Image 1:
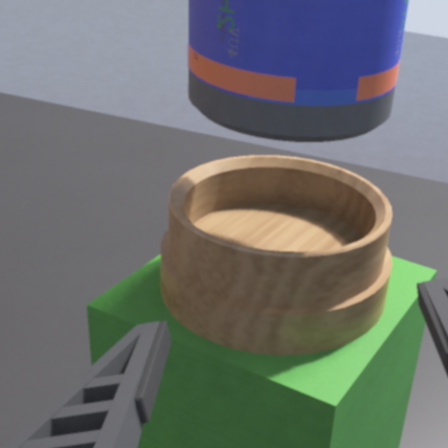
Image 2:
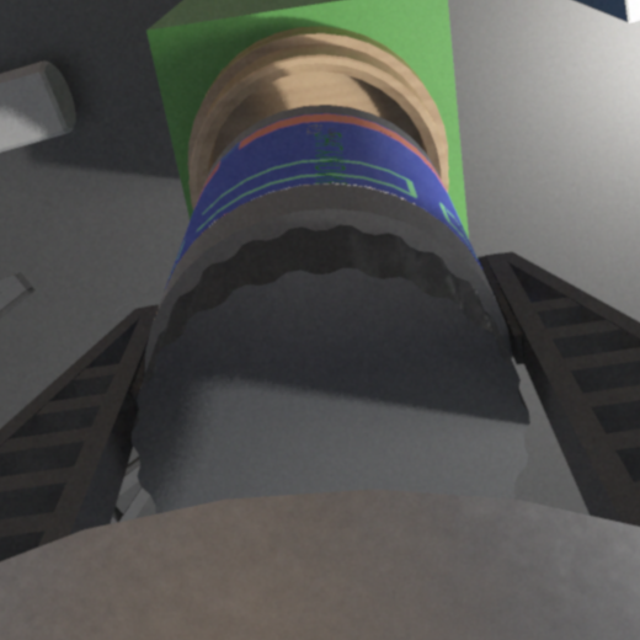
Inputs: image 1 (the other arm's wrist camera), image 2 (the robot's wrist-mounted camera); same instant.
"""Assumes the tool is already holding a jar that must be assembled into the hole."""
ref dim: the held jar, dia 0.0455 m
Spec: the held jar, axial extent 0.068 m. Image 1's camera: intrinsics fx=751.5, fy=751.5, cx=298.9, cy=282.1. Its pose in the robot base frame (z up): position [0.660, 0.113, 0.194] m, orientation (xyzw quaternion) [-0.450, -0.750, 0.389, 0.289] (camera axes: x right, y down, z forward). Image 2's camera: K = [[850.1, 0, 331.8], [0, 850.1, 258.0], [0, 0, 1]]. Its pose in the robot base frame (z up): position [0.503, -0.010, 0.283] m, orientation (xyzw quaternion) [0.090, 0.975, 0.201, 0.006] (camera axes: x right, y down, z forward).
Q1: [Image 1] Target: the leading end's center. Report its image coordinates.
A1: [289, 107]

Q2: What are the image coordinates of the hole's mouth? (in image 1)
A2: [281, 198]

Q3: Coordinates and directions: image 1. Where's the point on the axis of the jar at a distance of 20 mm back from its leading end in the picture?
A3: [297, 15]

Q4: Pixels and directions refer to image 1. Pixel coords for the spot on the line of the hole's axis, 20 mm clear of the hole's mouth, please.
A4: [287, 119]

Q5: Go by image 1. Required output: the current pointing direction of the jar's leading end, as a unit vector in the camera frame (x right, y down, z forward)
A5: [-0.08, 0.84, 0.53]

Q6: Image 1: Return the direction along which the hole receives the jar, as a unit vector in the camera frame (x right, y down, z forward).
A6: [-0.09, 0.84, 0.53]

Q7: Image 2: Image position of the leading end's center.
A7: [323, 225]

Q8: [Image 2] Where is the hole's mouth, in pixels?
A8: [319, 186]

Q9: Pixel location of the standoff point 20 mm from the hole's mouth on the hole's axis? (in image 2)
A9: [320, 220]

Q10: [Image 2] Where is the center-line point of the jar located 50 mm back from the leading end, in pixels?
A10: [328, 364]

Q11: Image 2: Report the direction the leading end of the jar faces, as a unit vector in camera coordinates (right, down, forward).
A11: [-0.02, -0.39, 0.92]

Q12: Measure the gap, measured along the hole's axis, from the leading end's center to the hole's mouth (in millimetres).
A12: 22.6 mm

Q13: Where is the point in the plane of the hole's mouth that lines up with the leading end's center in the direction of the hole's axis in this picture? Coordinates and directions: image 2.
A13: [321, 186]

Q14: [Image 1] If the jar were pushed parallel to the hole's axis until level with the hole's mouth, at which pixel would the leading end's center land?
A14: [282, 198]

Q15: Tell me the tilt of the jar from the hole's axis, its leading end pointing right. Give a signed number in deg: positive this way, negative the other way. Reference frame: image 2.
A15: 0
